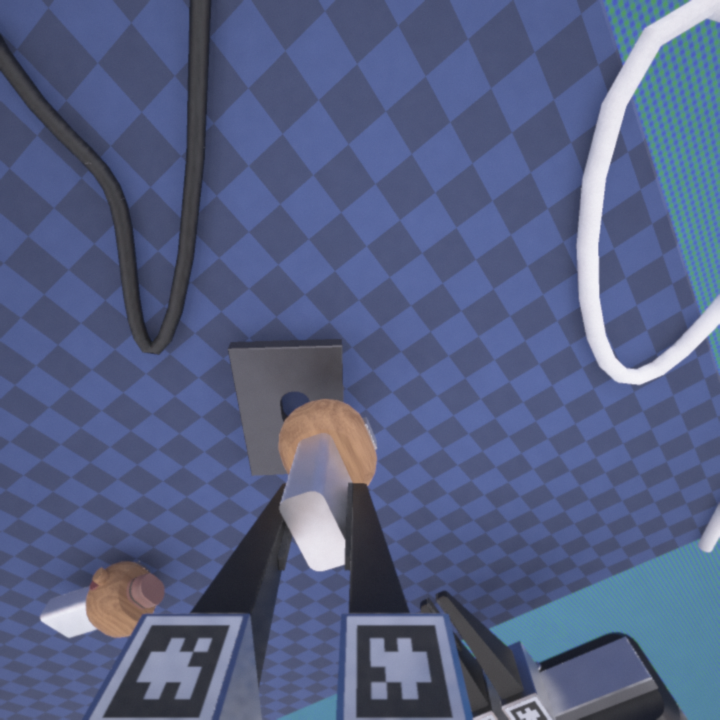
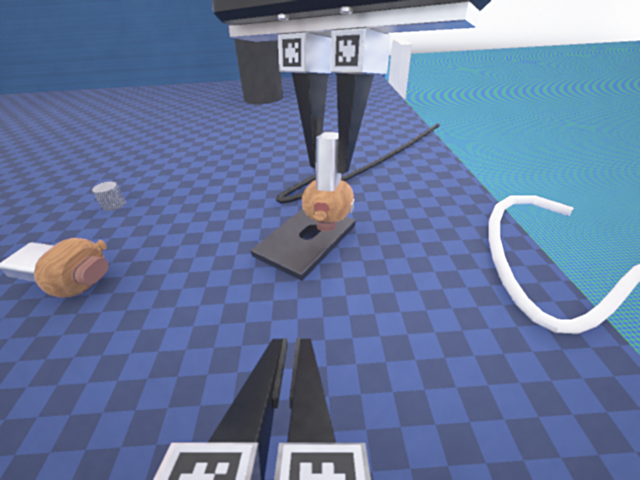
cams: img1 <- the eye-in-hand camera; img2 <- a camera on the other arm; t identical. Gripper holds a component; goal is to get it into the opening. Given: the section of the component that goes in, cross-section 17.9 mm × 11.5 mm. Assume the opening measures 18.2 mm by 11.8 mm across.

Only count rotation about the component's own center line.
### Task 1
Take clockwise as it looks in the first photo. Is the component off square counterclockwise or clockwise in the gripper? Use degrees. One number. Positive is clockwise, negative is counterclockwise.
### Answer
-21
